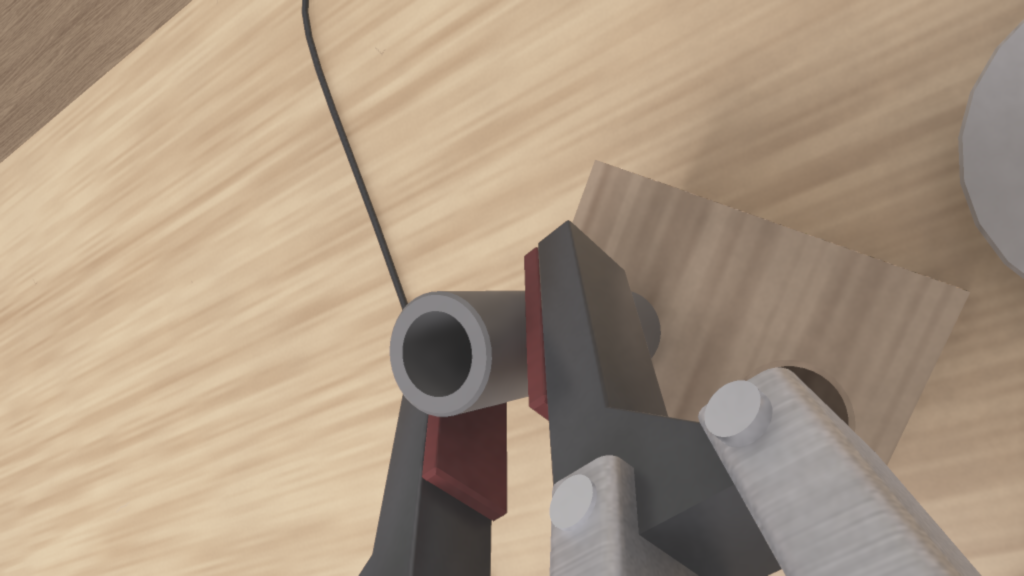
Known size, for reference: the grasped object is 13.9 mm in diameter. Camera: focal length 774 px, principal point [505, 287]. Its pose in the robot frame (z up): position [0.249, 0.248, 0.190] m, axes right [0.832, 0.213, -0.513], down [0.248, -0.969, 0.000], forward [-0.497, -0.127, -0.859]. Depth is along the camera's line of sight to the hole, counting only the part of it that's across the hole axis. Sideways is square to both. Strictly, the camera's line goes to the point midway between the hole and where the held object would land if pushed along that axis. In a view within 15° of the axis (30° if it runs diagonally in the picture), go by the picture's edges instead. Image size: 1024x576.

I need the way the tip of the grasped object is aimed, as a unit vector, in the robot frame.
[0.00, 0.00, -1.00]
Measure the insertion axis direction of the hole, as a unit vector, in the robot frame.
[0.00, 0.00, -1.00]
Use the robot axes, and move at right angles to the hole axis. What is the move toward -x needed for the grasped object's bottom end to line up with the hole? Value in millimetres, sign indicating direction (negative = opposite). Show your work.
Move toward the bottom of the picture ≈ 21.3 mm, along [0.57, -0.82, 0.00]
Move further from the camera ≈ -20.9 mm, along [-0.82, -0.57, 0.00]
x: 21.3 × 0.57 + -20.9 × -0.82 = 29.3 mm
Answer: -29.3
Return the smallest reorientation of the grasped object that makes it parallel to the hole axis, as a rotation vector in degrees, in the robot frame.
[0, 0, 0]
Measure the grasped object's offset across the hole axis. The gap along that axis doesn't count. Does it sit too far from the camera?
Yes.
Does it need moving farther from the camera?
No.
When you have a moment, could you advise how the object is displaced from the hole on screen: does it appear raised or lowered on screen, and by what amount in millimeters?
Raised, 21.3 mm
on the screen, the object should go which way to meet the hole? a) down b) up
a
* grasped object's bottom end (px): [621, 330]
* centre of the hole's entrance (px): [790, 419]
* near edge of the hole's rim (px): [843, 404]
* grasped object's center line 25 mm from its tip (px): [553, 339]
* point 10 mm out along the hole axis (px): [776, 429]
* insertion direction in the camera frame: [0.51, 0.00, 0.86]
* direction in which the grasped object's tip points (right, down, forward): [0.51, 0.00, 0.86]
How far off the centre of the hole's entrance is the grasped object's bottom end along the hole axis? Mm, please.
Can't tell exactly from nearly end-on: about 0 to 12 mm. A look from the side would settle it.
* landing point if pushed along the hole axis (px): [624, 330]
